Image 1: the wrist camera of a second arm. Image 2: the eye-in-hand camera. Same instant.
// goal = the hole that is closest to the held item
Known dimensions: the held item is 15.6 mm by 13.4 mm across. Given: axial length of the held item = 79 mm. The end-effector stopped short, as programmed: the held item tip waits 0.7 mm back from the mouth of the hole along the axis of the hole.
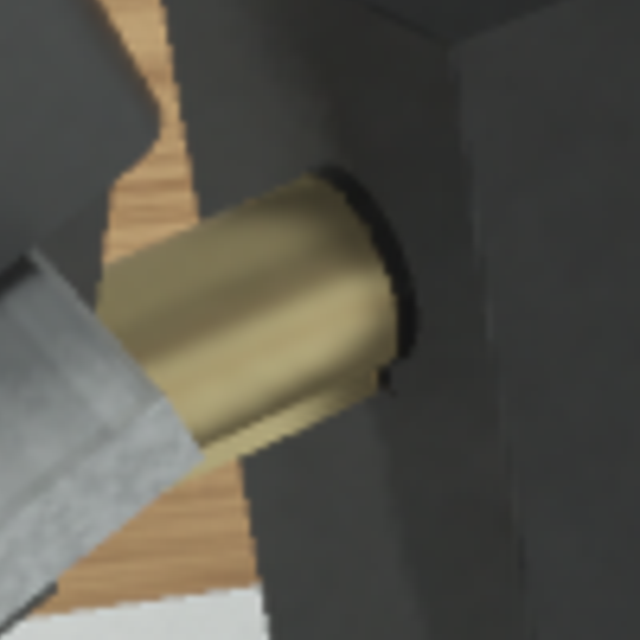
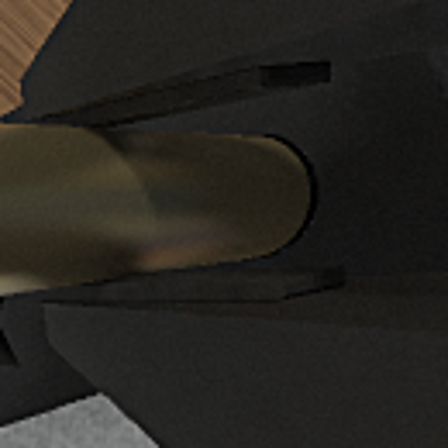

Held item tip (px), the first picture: [347, 268]
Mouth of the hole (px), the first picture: [356, 263]
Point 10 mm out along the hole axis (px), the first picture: [229, 319]
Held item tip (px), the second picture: [249, 197]
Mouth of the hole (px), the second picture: [251, 196]
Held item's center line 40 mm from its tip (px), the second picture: [61, 206]
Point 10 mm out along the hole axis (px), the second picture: [221, 202]
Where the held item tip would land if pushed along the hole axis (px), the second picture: [251, 196]
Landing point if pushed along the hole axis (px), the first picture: [356, 264]

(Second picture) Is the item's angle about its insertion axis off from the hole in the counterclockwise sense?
No.

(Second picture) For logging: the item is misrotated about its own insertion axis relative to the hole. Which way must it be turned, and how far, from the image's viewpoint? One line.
counterclockwise 3 degrees

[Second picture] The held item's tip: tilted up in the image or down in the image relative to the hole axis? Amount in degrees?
Down, 3 degrees

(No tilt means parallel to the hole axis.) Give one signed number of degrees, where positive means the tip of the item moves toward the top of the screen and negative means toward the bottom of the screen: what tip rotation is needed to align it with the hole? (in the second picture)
3

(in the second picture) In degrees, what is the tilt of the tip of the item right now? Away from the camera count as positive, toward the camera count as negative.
-4°

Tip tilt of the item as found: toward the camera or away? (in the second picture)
As found, the tip is tilted 4° toward the camera.
